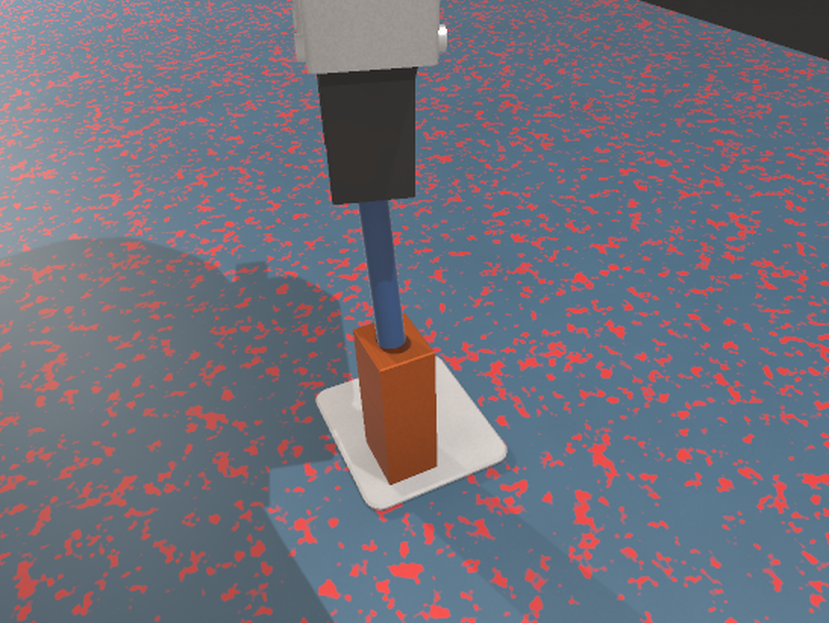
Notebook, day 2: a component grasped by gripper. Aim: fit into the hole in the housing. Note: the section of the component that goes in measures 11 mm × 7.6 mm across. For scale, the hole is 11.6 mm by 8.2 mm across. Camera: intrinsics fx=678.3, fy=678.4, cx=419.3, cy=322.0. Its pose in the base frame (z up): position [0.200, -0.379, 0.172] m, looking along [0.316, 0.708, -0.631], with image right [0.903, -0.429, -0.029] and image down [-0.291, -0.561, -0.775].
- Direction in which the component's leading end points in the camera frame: [0.09, 0.86, 0.50]

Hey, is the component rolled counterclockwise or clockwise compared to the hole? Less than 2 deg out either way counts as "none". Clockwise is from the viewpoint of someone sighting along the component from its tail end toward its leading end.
Clockwise

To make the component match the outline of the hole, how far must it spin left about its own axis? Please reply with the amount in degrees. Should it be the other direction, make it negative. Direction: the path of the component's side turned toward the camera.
-16.0

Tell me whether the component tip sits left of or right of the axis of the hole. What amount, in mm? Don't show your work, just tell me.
1 mm left
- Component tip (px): [390, 338]

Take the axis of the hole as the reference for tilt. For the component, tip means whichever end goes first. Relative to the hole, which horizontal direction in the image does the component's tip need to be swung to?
Left

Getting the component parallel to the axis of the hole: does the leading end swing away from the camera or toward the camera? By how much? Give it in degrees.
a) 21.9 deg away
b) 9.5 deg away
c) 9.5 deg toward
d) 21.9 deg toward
b

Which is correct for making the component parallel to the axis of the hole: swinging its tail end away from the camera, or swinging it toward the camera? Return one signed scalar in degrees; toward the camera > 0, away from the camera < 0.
9.5

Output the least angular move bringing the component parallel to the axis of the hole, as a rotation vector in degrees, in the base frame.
[10, -1, 0]

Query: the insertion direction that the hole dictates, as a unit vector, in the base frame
[0.00, 0.00, -1.00]
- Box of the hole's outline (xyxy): [375, 327, 410, 353]
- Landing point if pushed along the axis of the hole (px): [391, 341]
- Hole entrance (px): [393, 339]
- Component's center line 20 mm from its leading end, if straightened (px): [386, 278]

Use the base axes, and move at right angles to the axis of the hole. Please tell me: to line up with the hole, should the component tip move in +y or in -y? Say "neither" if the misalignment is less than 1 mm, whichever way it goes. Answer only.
neither
